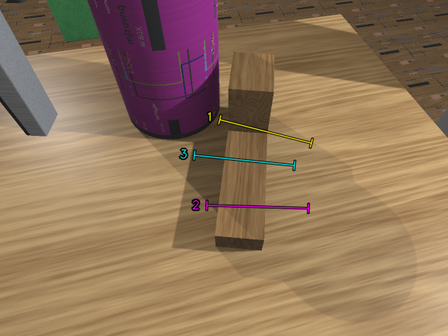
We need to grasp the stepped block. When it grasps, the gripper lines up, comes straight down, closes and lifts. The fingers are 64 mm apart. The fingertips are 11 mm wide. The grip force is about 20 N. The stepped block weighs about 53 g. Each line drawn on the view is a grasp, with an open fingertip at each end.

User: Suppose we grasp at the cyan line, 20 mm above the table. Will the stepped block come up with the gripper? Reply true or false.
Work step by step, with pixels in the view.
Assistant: Open fingertips: (194, 155) and (294, 165)
Way in: clear.
Between the pads: nothing. They close 4 mm short of it.
Answer: false
